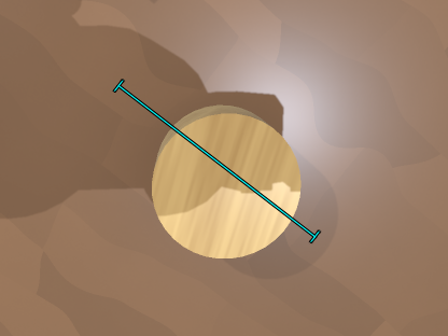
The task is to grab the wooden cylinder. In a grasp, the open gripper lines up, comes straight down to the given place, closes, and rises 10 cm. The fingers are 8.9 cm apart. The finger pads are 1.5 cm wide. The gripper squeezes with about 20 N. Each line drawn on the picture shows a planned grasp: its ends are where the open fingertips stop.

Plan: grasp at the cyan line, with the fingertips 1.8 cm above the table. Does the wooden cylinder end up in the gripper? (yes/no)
yes
